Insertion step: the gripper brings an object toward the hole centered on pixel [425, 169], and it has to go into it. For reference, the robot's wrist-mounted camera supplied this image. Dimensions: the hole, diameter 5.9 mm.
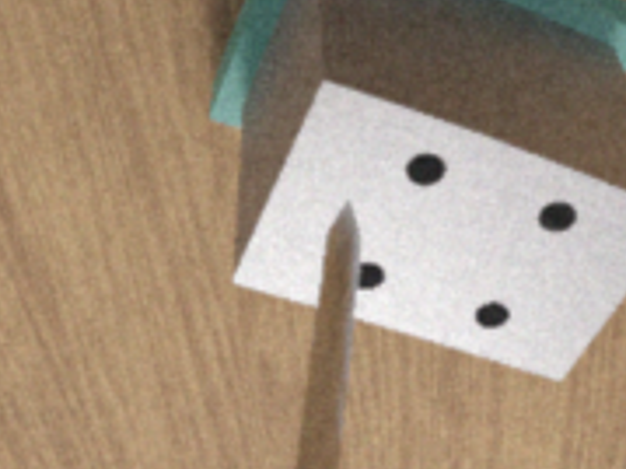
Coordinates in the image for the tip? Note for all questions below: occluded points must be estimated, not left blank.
(348, 201)
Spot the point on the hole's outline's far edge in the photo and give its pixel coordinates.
(427, 186)
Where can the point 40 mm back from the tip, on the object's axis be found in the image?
(319, 445)
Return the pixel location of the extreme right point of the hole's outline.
(447, 168)
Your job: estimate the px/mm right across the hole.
7.2
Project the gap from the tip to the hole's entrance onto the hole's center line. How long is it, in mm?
9.3 mm
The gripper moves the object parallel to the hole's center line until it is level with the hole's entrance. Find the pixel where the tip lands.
(345, 162)
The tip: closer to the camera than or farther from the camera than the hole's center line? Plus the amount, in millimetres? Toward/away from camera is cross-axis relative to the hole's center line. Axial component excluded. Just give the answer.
Closer, 2.5 mm
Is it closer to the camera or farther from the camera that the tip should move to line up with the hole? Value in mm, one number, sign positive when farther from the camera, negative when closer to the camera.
2.5
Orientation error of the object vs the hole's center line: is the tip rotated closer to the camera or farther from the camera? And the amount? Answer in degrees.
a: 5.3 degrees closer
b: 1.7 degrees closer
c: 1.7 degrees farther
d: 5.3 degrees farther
a
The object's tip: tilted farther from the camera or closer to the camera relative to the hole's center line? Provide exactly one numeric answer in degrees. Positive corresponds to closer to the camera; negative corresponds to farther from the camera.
5.3
